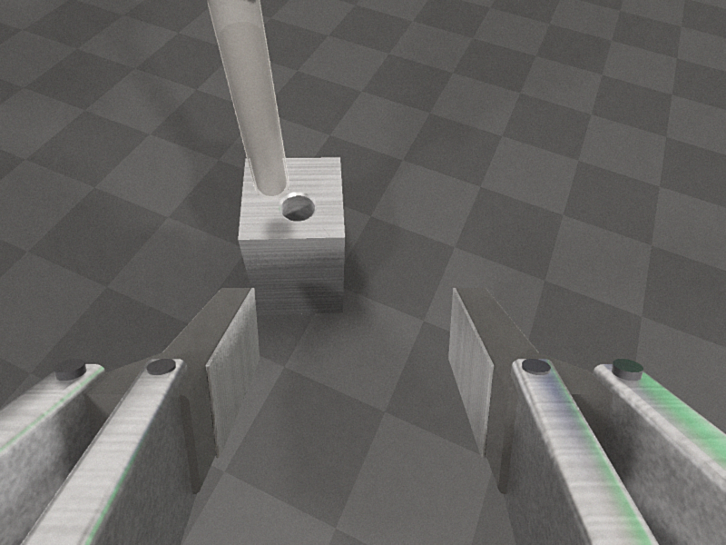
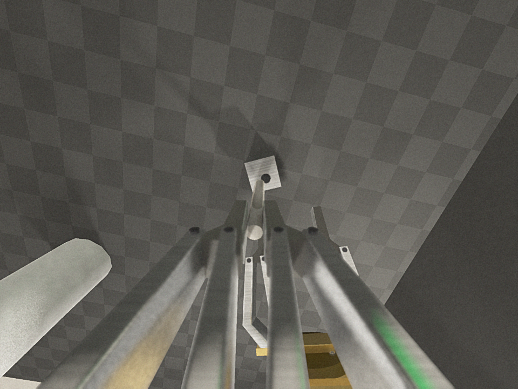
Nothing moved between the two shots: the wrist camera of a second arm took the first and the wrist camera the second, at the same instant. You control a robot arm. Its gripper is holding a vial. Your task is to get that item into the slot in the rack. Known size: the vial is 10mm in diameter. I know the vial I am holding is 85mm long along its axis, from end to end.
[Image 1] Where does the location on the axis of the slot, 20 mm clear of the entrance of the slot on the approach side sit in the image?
(293, 157)
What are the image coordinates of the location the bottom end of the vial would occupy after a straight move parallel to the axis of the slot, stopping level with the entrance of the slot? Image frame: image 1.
(275, 209)
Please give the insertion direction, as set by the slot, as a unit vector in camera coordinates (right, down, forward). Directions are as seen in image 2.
[0.02, -0.34, 0.94]
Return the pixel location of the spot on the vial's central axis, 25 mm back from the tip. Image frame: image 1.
(258, 120)
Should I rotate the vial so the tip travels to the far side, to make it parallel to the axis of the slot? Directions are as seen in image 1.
No
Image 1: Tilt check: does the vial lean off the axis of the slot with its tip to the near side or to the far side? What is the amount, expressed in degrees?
2° to the far side
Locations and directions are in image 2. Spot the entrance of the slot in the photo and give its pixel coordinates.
(265, 178)
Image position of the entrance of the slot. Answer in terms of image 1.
(297, 206)
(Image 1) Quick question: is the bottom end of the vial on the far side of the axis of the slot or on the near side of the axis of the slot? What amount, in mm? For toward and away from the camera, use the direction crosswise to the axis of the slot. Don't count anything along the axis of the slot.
0.2 mm to the near side
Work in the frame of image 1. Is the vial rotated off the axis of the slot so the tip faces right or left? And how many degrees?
2° right
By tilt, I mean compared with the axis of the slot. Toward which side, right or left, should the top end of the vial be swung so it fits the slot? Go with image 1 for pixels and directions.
right
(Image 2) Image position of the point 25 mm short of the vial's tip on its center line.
(258, 193)
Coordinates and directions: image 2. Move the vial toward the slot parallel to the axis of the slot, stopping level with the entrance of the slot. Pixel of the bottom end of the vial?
(259, 181)
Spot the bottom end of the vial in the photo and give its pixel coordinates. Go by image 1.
(272, 187)
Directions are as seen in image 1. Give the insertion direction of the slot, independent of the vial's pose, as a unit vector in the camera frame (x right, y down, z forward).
[-0.05, 0.55, 0.83]
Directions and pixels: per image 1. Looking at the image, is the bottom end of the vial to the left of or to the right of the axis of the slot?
Left
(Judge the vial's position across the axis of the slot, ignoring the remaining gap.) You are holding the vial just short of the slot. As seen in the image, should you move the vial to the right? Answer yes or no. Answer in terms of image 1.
Yes
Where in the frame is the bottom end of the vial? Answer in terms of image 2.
(259, 183)
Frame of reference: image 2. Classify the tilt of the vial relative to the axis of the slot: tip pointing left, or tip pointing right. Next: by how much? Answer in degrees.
1° right
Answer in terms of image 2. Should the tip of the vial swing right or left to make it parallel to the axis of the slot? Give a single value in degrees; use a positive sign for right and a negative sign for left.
-1
